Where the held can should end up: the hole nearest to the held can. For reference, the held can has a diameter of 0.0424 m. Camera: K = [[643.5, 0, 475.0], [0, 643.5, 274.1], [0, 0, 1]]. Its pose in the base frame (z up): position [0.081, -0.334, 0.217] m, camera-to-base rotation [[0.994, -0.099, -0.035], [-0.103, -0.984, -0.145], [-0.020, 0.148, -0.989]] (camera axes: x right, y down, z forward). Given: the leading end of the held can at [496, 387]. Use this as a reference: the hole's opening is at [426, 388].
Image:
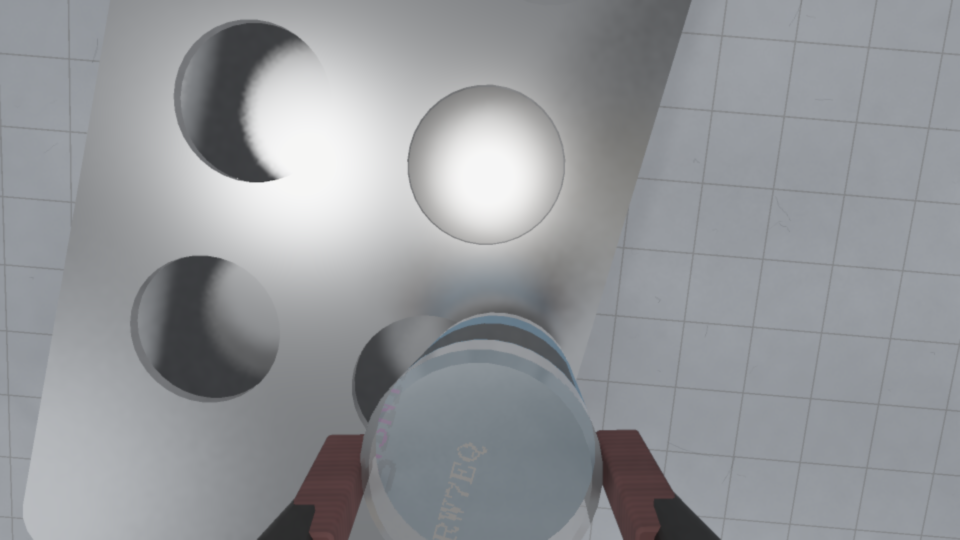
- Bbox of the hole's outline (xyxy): [352, 316, 500, 459]
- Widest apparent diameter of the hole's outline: 150 px
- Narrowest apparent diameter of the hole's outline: 143 px
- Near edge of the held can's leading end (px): [506, 319]
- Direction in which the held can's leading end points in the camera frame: [0.08, -0.04, 1.00]
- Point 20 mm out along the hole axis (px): [419, 413]
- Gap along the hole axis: 0.0070 m
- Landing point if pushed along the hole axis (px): [496, 379]
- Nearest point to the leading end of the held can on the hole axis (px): [424, 397]
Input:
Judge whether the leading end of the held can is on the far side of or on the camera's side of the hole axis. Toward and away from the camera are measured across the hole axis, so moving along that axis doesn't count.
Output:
Camera's side
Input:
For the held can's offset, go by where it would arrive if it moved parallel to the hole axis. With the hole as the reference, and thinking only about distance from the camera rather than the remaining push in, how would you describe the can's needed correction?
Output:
Further from the camera
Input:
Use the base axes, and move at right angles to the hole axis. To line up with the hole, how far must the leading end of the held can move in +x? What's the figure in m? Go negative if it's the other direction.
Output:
-0.0204
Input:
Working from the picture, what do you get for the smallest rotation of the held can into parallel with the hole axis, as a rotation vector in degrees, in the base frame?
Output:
[7, 2, 0]
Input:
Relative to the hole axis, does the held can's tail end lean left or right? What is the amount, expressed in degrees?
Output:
4° left
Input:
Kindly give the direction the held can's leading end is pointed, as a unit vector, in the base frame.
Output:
[0.04, -0.11, -0.99]
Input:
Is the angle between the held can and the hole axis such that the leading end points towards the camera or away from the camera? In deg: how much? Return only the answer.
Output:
6° away
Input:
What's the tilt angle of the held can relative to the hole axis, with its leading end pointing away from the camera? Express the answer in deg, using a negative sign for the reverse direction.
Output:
+6
